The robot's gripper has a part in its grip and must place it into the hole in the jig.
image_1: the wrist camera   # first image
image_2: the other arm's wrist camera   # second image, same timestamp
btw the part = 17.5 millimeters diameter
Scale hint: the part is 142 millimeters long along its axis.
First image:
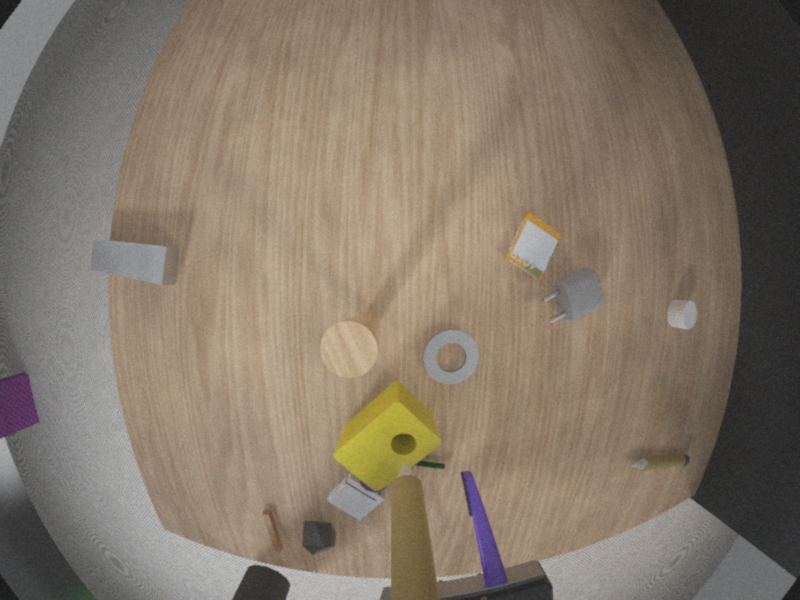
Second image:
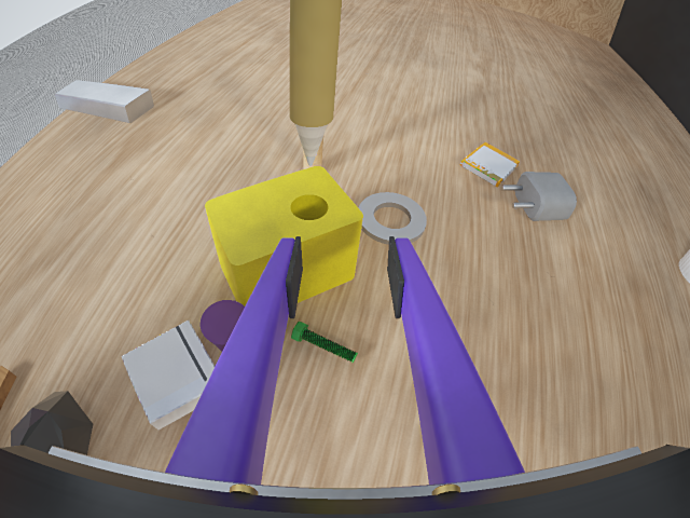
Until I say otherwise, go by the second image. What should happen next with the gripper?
It's lined up and straight, so guide it straight in.
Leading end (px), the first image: (405, 463)
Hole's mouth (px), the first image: (403, 444)
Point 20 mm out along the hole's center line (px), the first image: (404, 459)
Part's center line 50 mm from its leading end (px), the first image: (409, 516)
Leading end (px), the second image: (310, 164)
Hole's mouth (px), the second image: (309, 207)
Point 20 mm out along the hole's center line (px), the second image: (309, 174)
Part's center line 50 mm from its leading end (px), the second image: (313, 57)
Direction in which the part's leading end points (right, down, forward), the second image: [-0.07, 0.63, 0.77]
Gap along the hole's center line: 25.5 mm
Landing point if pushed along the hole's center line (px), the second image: (309, 207)
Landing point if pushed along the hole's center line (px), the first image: (404, 444)
